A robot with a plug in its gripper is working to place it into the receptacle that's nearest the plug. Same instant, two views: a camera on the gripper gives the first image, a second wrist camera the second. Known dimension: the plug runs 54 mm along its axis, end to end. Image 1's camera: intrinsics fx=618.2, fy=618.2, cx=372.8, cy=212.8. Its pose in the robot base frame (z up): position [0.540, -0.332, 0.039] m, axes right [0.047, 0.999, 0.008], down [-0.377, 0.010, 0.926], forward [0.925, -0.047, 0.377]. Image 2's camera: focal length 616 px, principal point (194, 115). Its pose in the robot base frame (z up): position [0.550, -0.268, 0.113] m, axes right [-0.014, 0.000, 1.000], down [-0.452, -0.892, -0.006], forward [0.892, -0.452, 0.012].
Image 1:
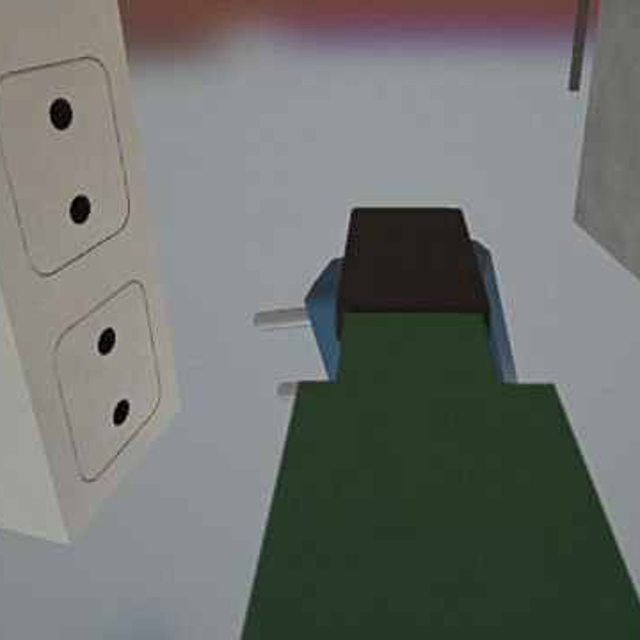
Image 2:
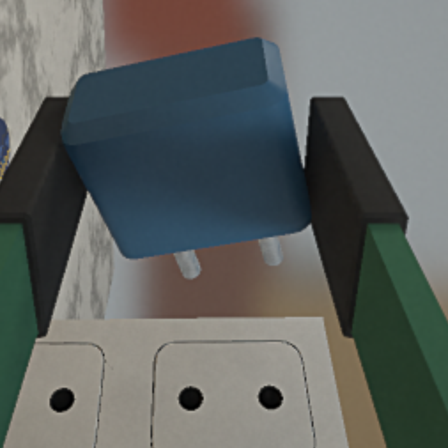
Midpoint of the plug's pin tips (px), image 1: (269, 357)
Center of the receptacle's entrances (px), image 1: (114, 377)
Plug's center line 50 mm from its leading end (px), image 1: (482, 341)
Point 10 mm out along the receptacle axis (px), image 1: (154, 384)
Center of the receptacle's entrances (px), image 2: (230, 398)
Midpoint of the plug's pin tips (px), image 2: (232, 265)
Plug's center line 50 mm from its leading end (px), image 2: (173, 97)
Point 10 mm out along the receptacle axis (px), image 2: (232, 376)
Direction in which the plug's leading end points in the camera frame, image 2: [0.25, 0.75, 0.62]
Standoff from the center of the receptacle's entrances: 30.2 mm
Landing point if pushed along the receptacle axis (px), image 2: (227, 338)
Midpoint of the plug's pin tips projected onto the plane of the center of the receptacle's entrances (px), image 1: (154, 339)

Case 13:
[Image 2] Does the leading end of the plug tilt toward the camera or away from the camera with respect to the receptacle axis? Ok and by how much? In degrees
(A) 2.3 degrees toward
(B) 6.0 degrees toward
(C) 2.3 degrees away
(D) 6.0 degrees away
C

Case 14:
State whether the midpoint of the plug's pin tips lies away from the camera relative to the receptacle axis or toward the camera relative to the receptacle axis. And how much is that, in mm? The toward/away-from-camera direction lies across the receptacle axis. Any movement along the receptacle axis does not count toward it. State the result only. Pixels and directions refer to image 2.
Away, 15.4 mm

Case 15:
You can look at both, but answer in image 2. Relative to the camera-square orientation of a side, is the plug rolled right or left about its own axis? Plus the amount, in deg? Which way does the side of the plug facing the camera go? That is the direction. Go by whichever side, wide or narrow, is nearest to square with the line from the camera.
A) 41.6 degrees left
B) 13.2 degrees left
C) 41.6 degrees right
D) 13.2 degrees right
B

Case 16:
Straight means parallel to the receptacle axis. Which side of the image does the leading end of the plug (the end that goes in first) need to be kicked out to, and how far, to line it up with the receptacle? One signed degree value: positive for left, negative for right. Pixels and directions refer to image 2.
14.4°

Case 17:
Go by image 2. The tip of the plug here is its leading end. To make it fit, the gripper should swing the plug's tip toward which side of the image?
Left

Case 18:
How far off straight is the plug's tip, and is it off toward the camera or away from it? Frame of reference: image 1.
9.8°, away from the camera

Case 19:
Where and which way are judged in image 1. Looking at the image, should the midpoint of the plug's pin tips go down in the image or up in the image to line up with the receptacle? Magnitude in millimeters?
Down, 9.8 mm

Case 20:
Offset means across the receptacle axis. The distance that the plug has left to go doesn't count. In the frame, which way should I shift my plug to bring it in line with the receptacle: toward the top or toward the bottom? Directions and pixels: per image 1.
bottom
